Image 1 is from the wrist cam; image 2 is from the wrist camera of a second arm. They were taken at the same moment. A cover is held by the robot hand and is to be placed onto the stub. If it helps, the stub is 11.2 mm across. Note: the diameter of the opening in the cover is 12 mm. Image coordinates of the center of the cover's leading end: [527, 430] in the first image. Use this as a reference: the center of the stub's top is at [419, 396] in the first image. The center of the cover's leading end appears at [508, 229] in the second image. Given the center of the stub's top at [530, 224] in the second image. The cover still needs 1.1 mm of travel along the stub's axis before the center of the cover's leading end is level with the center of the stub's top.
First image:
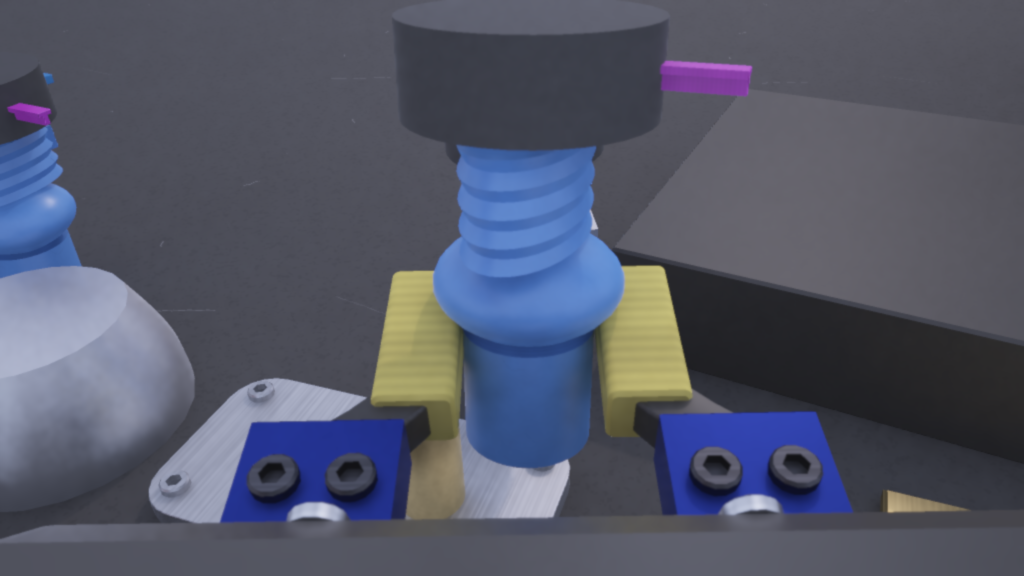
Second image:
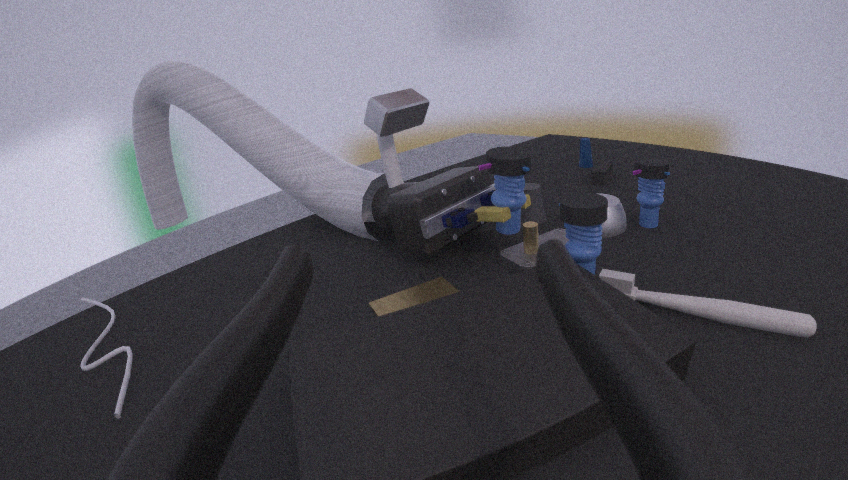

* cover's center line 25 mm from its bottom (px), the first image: [528, 269]
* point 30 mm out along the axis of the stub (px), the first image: [398, 221]
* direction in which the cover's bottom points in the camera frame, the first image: [0.00, 0.89, 0.45]
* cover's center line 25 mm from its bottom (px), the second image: [508, 196]
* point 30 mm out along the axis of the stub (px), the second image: [528, 184]
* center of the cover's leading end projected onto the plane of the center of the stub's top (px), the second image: [508, 230]
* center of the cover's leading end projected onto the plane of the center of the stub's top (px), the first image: [527, 436]
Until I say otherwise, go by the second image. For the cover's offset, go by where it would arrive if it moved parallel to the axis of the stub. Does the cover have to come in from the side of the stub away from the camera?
No
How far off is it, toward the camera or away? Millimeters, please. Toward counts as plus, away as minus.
+9 mm
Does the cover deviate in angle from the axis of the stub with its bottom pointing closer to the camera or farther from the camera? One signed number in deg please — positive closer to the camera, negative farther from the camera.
-5
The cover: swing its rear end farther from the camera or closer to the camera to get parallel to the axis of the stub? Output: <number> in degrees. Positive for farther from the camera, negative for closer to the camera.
5
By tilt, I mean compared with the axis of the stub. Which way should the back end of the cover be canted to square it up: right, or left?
It should be canted left.
